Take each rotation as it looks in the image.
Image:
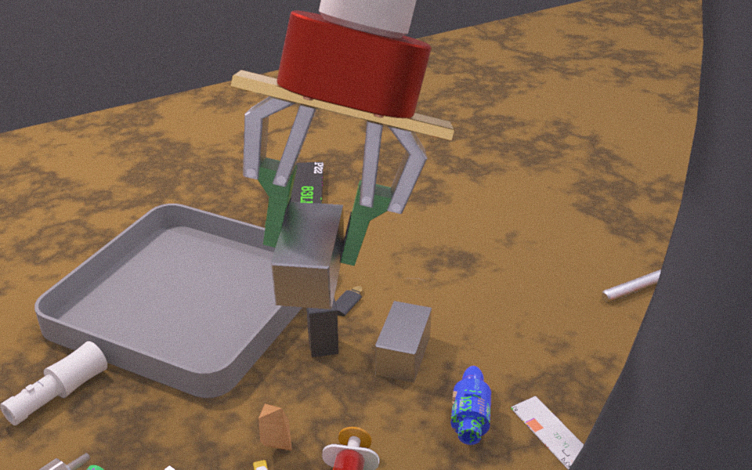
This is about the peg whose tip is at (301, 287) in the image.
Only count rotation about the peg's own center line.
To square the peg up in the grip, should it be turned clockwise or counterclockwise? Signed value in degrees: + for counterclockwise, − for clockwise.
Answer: -13
